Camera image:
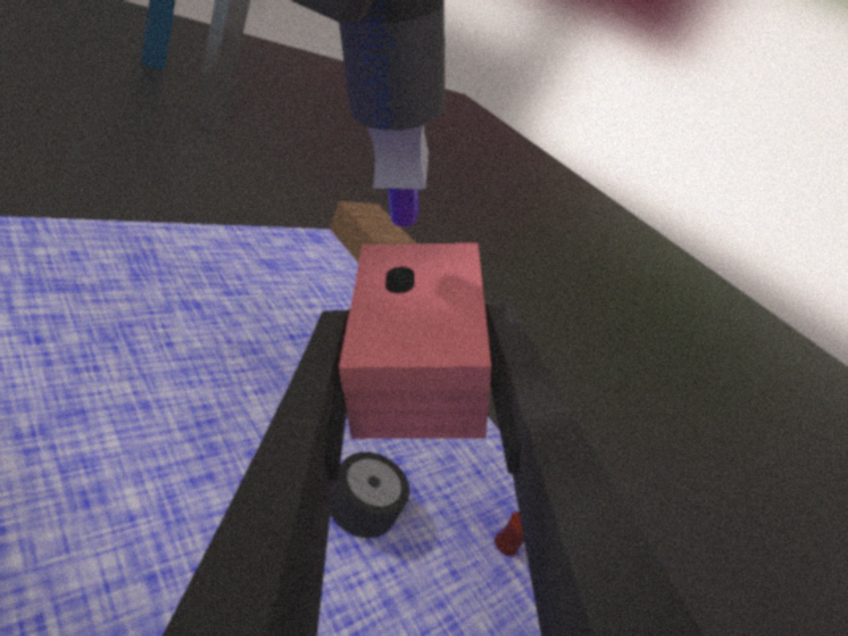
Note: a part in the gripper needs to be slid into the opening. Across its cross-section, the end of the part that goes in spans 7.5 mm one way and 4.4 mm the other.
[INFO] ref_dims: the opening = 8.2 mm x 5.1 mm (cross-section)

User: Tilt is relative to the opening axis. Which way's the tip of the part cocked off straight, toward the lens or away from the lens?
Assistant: Away
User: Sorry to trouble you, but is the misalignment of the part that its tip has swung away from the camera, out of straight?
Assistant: Yes
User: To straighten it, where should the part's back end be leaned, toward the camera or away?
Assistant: It should be leaned away from the camera.
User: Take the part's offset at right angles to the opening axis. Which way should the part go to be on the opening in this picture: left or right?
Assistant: left
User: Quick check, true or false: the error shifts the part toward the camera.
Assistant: False
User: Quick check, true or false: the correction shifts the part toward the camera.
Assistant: True
